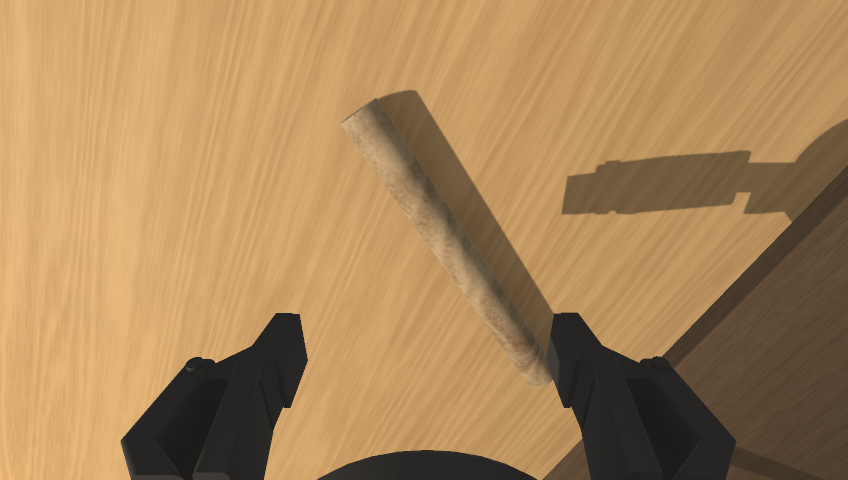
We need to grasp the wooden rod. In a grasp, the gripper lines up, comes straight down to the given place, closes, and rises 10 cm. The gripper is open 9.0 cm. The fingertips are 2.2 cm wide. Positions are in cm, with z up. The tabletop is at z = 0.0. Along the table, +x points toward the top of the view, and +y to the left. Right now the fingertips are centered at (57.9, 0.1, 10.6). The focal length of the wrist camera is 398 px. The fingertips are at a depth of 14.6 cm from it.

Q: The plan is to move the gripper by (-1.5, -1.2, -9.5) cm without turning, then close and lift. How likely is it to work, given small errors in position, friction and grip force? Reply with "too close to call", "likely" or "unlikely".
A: too close to call

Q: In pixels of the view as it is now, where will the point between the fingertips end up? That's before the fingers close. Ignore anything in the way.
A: (446, 250)

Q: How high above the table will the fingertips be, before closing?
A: 1.1 cm
